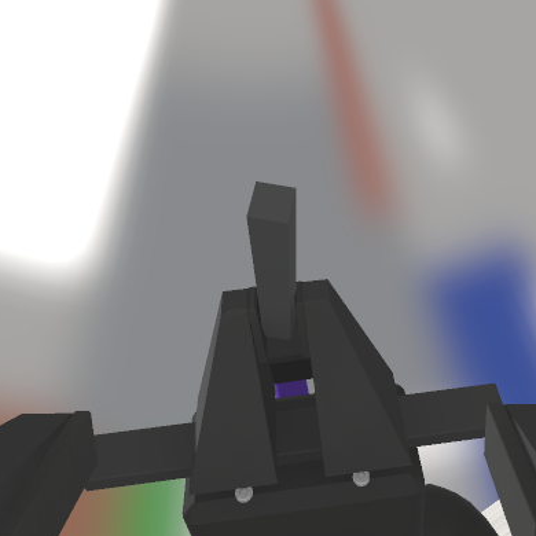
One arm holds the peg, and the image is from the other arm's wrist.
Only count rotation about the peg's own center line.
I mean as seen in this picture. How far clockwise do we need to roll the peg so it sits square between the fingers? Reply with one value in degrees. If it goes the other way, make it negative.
-16
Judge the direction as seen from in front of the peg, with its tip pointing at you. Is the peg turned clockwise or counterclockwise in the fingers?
Clockwise
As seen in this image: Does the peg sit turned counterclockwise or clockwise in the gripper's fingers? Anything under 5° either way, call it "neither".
Clockwise
